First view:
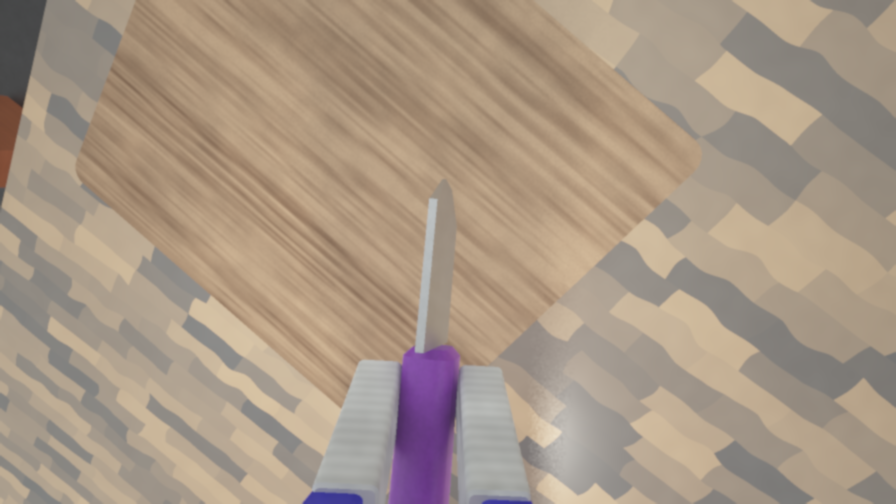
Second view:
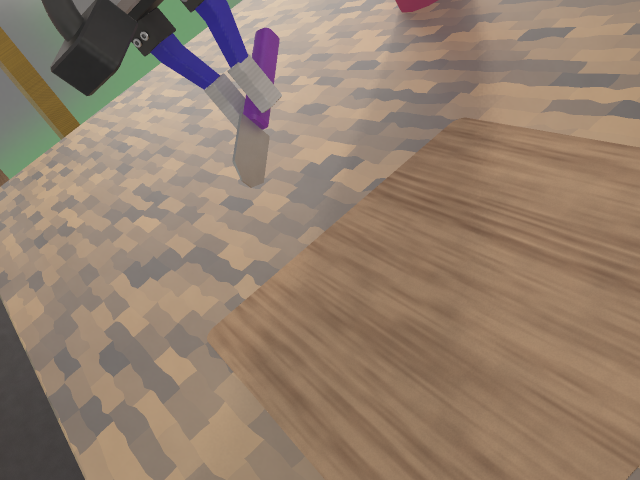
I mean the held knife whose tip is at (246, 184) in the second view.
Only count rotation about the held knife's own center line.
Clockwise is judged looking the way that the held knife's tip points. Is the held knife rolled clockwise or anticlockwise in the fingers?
Anticlockwise

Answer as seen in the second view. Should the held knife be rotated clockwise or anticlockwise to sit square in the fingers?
Anticlockwise
